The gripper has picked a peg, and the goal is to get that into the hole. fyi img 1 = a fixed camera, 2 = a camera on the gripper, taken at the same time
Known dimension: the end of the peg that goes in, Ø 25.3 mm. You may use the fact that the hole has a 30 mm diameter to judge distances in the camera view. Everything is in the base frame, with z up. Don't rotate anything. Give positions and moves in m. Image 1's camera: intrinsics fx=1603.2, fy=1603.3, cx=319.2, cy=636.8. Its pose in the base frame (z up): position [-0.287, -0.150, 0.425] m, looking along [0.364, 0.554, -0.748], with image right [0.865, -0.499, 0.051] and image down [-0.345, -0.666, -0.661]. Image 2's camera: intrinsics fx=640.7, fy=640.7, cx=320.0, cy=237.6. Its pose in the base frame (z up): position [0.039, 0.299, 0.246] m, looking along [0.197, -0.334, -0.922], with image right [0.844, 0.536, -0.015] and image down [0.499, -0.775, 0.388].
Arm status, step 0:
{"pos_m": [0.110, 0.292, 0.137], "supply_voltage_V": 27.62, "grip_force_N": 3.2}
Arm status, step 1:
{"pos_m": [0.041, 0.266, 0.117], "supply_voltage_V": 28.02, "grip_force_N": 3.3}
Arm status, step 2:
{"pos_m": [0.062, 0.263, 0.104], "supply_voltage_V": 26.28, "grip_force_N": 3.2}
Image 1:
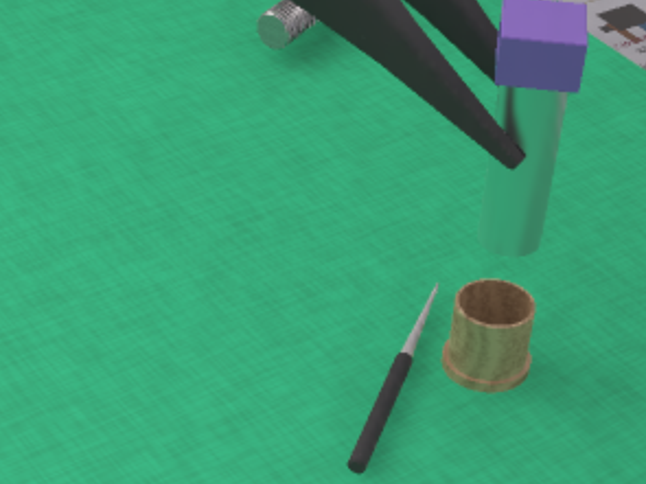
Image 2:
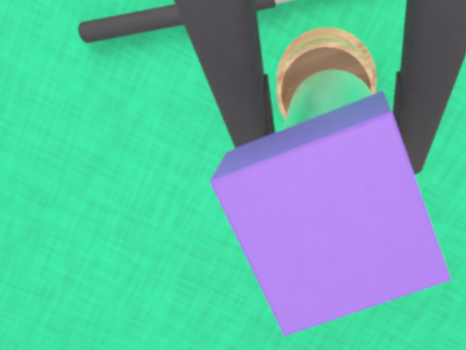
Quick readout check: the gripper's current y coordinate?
0.263 m
